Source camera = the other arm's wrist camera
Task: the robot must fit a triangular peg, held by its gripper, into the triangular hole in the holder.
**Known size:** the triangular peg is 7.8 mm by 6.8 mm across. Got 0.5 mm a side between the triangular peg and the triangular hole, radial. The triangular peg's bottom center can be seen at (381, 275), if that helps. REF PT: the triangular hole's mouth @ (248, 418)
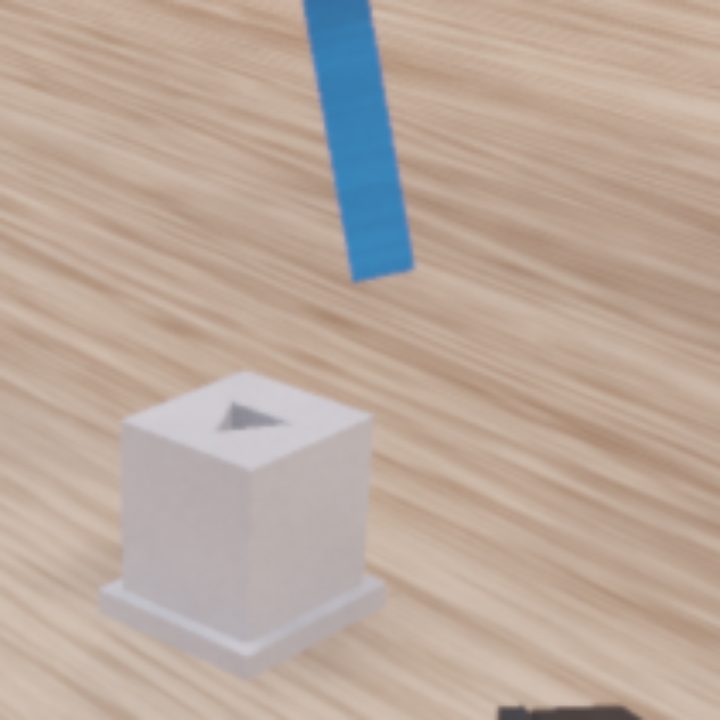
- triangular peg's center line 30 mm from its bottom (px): (337, 21)
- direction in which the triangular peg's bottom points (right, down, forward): [0.20, 0.94, 0.29]
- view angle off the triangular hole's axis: 67°
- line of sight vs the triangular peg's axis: 83°
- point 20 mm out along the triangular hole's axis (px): (252, 252)
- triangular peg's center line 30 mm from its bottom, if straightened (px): (396, 22)
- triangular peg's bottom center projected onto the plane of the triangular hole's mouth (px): (376, 366)
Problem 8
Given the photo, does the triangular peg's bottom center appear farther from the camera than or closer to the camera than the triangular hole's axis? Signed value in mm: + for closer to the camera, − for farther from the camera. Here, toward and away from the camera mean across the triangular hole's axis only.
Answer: -18.0
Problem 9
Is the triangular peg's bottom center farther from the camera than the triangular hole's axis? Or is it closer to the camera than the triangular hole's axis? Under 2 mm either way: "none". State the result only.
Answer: farther
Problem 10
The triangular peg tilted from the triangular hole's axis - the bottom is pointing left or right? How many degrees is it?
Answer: right, 13°
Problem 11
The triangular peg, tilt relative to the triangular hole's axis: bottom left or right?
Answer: right
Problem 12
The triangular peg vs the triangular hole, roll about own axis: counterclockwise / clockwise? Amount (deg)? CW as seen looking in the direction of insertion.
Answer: clockwise, 12°
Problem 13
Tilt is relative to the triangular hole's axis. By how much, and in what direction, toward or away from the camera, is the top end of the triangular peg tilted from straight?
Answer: 12° away from the camera
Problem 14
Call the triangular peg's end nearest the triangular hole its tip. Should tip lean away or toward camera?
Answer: away
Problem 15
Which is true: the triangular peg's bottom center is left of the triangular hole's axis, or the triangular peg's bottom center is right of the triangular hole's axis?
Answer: right
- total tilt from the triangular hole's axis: 18°
